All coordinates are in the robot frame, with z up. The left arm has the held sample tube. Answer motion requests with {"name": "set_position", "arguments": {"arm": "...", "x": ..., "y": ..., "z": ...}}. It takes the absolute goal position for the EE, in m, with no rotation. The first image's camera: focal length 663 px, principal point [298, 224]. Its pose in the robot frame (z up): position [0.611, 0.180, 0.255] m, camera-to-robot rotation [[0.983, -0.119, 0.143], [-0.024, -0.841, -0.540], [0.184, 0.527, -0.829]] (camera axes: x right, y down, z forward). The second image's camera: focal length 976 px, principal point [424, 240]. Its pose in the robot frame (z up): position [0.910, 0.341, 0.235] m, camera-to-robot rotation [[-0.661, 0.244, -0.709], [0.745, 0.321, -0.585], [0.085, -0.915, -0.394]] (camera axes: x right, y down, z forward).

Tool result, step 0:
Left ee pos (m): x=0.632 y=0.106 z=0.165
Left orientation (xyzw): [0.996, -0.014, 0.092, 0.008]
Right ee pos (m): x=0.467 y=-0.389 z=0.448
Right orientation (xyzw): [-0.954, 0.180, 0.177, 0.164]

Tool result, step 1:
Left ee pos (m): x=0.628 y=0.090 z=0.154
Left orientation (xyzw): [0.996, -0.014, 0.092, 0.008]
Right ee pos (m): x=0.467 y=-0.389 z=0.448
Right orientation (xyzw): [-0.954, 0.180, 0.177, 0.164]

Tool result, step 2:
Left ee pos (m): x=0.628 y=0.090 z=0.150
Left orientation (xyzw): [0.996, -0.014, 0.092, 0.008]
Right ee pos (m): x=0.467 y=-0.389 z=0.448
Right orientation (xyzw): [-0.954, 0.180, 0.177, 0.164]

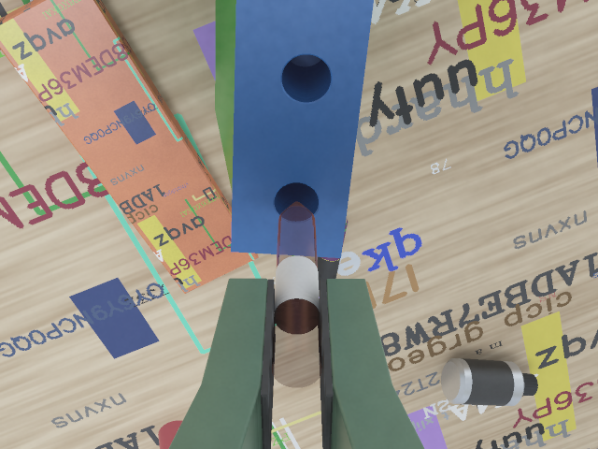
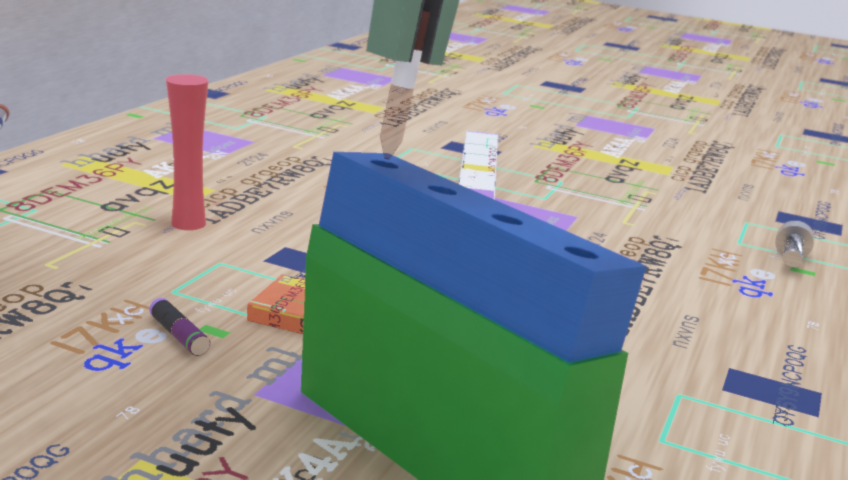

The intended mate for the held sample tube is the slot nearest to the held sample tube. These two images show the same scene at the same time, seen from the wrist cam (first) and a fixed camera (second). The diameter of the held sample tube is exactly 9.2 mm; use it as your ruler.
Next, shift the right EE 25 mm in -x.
{"name": "set_position", "arguments": {"arm": "right", "x": 0.442, "y": -0.389, "z": 0.448}}
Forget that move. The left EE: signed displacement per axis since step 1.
x=0.000 y=0.000 z=-0.004
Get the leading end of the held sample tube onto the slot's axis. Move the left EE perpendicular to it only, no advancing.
{"name": "set_position", "arguments": {"arm": "left", "x": 0.628, "y": 0.089, "z": 0.150}}
